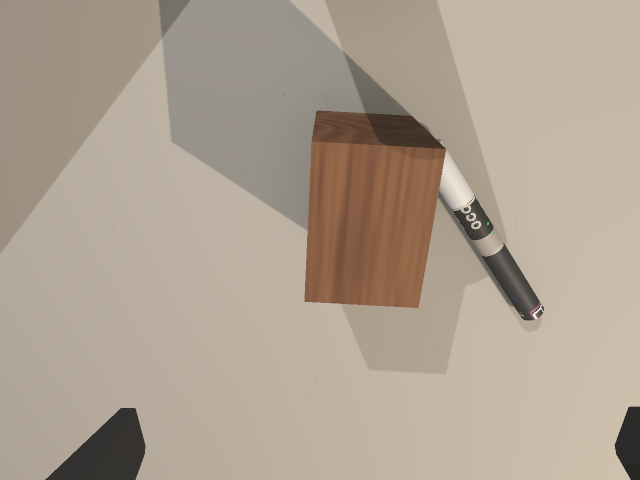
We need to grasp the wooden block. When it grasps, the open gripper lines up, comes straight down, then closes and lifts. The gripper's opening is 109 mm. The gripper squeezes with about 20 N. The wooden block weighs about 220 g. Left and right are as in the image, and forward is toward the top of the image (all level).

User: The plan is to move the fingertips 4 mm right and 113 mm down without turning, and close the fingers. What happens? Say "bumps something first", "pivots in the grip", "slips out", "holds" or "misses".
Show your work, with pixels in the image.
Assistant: Open fingertips: (242, 230) and (480, 226)
Their height above the table: 78 mm
Way in: clear.
The fingers overlap it by 4 mm from their tips.
Width at the pads: 56 mm
Once gripped, the pads press on it head-on.
Weight: about 220 g
Center of mass: (363, 200), 0 mm horizontally from the middle of where it's gripped
The pads can hold that.
Answer: holds
